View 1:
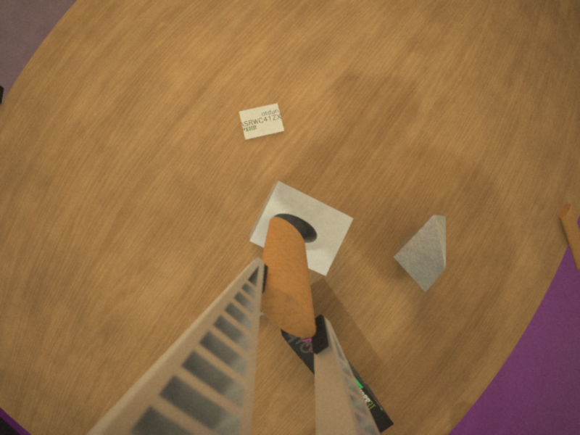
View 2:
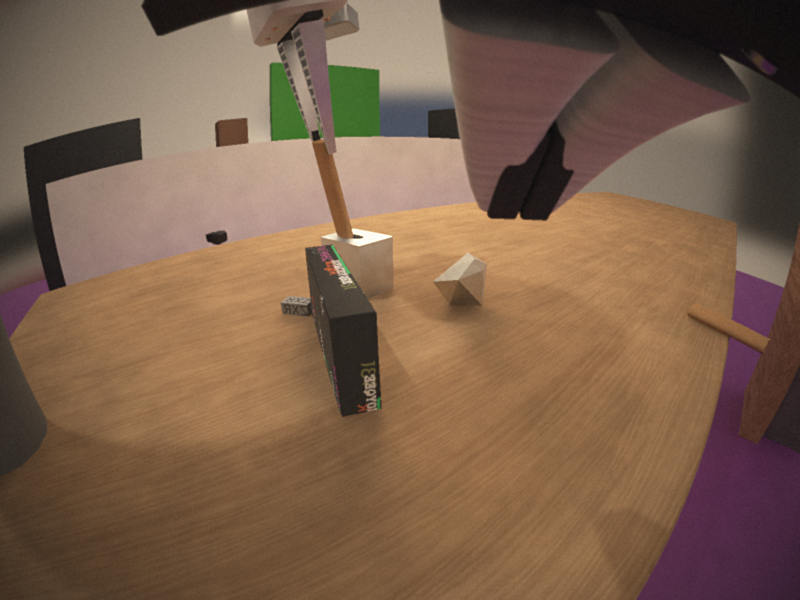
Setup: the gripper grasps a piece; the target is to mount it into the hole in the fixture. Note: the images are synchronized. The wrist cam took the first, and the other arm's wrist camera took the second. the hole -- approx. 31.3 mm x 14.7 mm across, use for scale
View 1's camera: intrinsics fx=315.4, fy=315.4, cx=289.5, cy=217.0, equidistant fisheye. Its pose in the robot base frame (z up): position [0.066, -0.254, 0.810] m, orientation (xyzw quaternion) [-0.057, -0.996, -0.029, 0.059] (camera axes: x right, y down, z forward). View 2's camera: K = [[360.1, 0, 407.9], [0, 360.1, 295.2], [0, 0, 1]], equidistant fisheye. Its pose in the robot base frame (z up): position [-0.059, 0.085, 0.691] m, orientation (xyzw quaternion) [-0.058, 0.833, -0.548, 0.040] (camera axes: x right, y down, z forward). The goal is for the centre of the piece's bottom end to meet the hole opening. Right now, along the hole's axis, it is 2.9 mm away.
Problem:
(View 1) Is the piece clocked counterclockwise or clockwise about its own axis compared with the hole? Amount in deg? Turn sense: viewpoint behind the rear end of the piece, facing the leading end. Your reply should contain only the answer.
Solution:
Clockwise, 19°
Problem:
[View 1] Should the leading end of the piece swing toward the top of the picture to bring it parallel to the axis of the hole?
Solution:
No
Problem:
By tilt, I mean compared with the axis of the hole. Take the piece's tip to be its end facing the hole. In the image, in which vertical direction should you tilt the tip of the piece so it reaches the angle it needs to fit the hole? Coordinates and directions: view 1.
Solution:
Down
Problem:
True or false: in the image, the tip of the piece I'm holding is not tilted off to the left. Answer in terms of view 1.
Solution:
True
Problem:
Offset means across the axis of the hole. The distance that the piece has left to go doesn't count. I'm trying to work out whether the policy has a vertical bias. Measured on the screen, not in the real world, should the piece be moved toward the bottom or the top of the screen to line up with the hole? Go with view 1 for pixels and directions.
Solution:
Top
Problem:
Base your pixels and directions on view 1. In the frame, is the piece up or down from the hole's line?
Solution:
It's down from the line in the frame.
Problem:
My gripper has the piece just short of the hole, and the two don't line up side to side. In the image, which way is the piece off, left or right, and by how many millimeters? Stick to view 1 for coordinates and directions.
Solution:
Left, 5.1 mm
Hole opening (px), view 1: (295,228)
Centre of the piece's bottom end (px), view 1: (287,234)
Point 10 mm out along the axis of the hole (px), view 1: (297,229)
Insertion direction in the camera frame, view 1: [-0.12, -0.05, 0.99]
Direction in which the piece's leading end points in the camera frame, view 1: [0.00, -0.27, 0.96]
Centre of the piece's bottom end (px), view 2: (344,233)
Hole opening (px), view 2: (351,236)
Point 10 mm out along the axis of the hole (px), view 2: (351,225)
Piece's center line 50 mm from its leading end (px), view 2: (331,183)
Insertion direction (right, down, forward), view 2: [0.00, 0.92, 0.40]
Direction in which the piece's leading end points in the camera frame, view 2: [0.17, 0.82, 0.55]
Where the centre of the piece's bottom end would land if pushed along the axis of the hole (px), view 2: (345,236)
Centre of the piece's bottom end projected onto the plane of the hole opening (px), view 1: (287,234)
